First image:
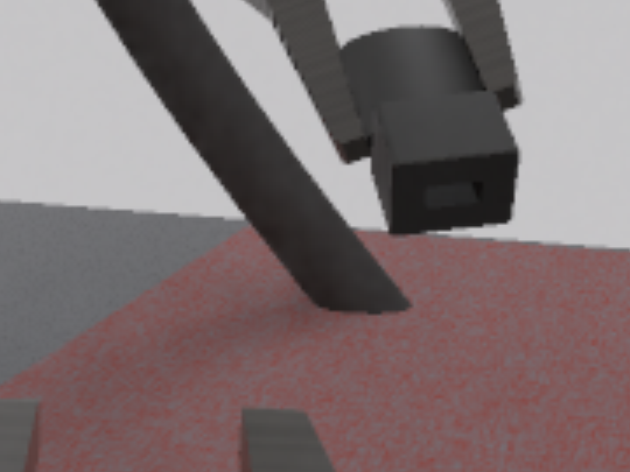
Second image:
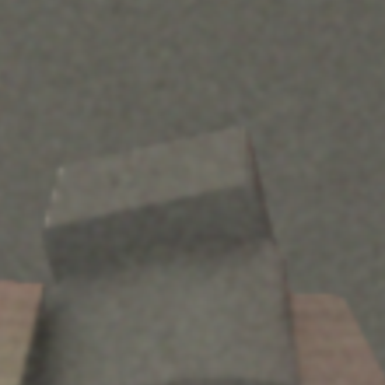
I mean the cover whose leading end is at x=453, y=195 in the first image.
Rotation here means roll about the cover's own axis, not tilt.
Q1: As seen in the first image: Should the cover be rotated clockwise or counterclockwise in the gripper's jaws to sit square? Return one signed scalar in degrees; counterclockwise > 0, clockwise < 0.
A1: 16
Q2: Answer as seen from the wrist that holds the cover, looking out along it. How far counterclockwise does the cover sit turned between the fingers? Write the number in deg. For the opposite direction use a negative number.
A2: 16
